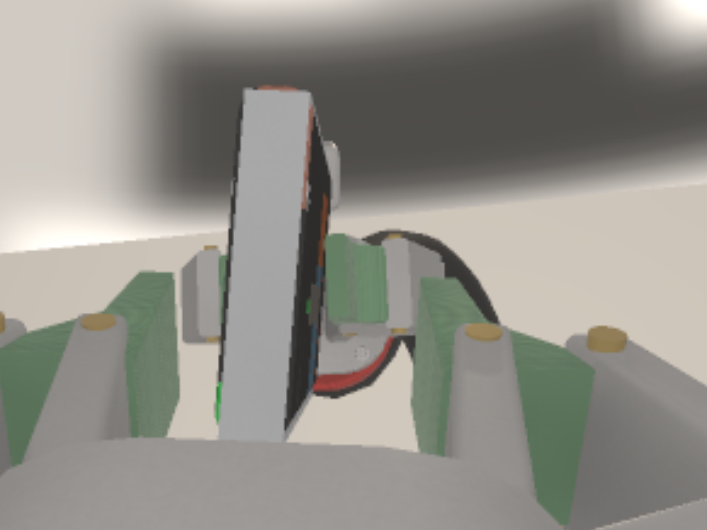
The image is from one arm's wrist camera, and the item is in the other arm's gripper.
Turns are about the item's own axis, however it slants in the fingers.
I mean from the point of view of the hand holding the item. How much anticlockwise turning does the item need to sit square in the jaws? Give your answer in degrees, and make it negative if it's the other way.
-7
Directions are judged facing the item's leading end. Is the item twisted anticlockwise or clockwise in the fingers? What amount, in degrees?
clockwise, 7°
